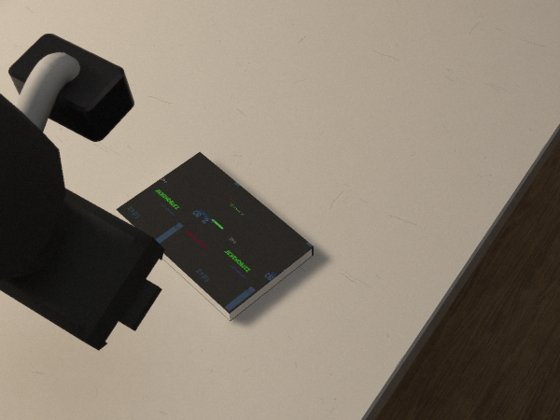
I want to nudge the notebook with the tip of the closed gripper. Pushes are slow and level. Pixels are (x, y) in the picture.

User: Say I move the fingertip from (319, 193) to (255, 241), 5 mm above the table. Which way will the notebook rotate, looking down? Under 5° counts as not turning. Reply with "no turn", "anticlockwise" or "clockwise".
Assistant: clockwise
